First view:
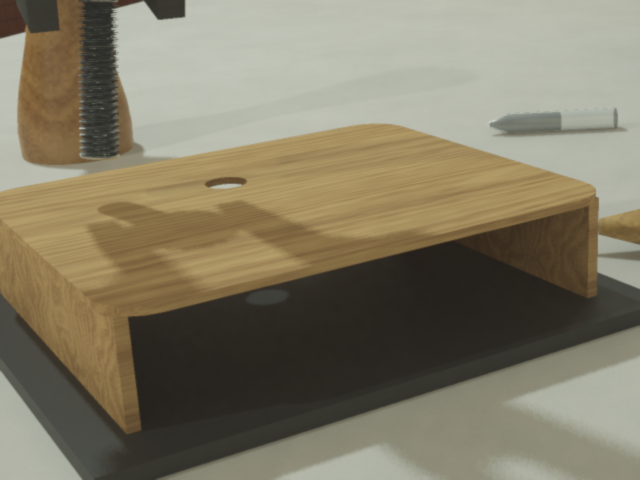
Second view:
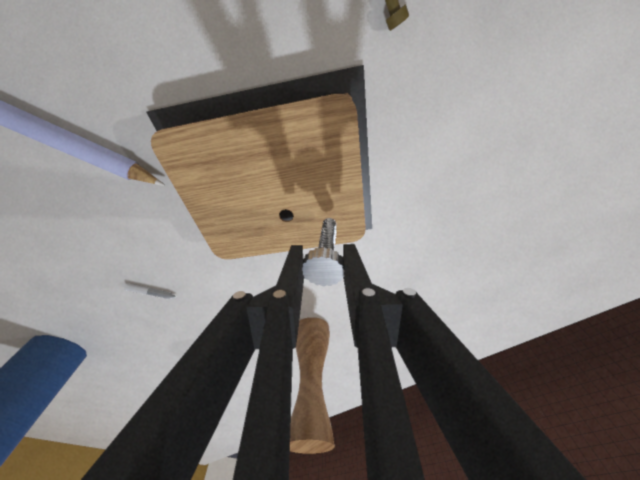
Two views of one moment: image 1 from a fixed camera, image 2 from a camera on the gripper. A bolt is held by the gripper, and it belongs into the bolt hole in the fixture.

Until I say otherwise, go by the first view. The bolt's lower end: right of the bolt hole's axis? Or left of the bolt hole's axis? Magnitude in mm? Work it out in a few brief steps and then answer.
Tip at (99, 157), bolt hole at (225, 182)
Gap along the axis ≈ 11.4 mm
Pushed straight in, it lands at (105, 201)
Its miss has a component of 121.9 px left
Scale that way ≈ 3.97 px/mm
Offset = 121.9 / 3.97 = 30.7 mm
Answer: Left, 30.7 mm
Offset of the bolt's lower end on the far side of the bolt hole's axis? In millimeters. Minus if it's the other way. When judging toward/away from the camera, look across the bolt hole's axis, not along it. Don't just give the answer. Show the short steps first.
The first view: tip at (99, 157), bolt hole at (225, 182)
The second view: tip at (329, 223), bolt hole at (286, 215)
Let g be the gap along the axis, d the offset away from the first view's camera, and s the offset to the right in the first view
s ≈ -30.7 mm
In the first view it looks 8.8 mm out along the axis: 0.96 g + 0.26 d + 0.01 s = 8.8
In the second view it looks -1.5 mm out along the axis: 0.53 g + 0.85 d + 0.06 s = -1.5
Solving: g = 11.3 mm, d = -6.6 mm
Answer: -6.6
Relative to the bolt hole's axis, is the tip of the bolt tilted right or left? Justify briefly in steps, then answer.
Tip at (99, 157)
30 mm back along its center line: (98, 33)
If it were straight, that would be at (84, 34)
The difference has a component of 13.1 px right
At about 4.24 px/mm, that's 13.1 / 4.24 = 3.1 mm
Its back end leans asin(3.1 / 30) = 6° that way, so its tip points left
Answer: Left
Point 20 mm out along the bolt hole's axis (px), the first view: (219, 106)
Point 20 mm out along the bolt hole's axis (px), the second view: (282, 231)
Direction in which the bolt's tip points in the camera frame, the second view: [0.11, -0.64, 0.76]
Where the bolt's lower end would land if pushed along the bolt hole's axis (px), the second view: (329, 214)
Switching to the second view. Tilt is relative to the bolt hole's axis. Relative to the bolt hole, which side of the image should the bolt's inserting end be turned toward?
Left
